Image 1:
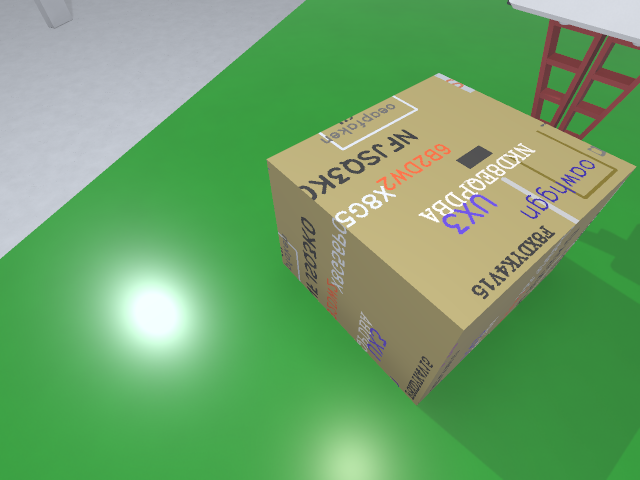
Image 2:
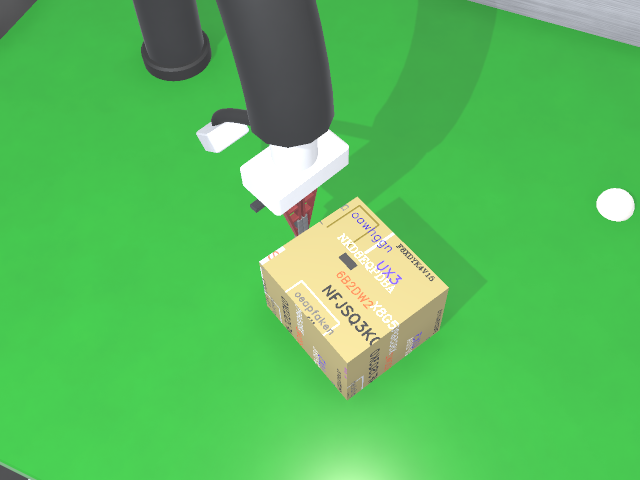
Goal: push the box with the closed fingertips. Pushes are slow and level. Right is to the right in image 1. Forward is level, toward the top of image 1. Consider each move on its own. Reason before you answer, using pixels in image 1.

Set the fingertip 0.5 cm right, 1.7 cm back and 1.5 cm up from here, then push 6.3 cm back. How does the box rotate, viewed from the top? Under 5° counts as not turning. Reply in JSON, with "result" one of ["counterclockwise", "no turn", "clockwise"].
Center of mass: [428, 223]
Path: [552, 184] to [595, 260]
Looking along the push, its line passes 8.9 cm left of the center of mass.
Pushing on the left turns it clockwise.
Answer: {"result": "clockwise"}

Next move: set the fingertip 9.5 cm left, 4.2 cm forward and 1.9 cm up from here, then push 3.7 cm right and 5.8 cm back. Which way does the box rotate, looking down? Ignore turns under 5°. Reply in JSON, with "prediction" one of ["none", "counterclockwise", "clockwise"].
Center of mass: [428, 223]
Path: [391, 127] to [459, 178]
Looking along the push, its line passes 4.4 cm left of the center of mass.
Pushing on the left turns it clockwise.
Answer: {"prediction": "clockwise"}
